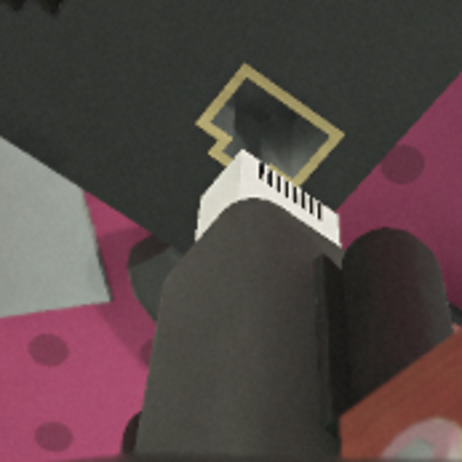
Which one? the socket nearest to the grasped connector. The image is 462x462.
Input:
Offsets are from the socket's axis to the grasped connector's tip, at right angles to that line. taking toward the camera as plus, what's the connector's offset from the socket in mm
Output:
+2 mm
